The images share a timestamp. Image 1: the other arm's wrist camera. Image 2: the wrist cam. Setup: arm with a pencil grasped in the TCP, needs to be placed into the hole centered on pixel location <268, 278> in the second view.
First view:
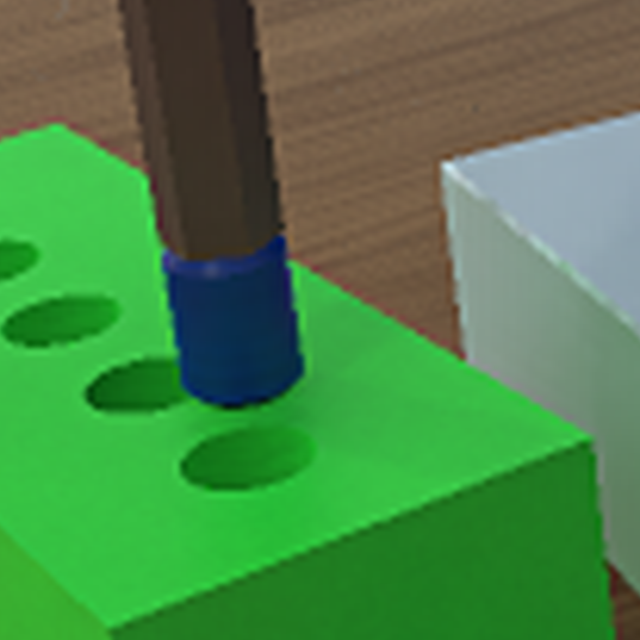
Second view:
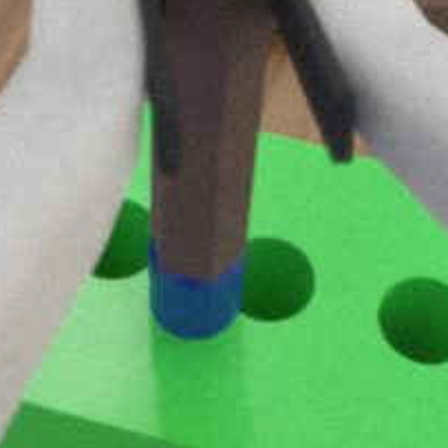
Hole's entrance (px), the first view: (148, 384)
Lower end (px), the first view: (245, 387)
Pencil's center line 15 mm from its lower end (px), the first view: (214, 190)
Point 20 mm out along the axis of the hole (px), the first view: (97, 121)
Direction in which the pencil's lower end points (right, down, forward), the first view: [0.11, 0.87, 0.48]
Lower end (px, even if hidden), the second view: (194, 303)
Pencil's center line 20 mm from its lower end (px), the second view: (200, 188)
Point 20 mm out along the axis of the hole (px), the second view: (290, 162)
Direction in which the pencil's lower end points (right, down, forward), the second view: [-0.06, 0.63, 0.78]
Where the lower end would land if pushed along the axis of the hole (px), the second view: (194, 304)
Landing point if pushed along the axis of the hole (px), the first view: (245, 390)
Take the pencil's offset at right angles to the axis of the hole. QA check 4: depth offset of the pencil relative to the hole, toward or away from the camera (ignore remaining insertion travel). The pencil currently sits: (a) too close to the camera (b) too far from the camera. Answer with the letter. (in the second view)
a
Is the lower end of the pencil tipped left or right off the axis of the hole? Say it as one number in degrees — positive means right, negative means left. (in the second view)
+1
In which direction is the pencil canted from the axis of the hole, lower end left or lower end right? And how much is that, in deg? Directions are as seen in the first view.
1 degree left
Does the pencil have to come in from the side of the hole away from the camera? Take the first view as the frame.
No
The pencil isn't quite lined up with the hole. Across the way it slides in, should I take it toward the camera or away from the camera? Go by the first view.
away
